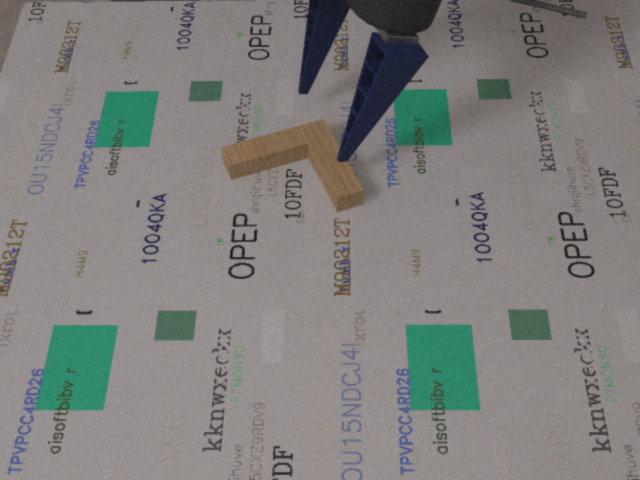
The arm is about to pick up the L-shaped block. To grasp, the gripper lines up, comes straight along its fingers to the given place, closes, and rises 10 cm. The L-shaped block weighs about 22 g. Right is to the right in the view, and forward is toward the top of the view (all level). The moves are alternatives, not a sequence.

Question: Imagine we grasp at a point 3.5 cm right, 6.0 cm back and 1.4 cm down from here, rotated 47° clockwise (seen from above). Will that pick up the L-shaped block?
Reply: No.

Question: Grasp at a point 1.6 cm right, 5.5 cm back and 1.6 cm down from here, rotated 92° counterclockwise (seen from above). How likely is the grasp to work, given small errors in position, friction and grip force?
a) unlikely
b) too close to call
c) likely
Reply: c

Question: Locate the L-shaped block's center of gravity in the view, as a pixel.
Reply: (301, 159)
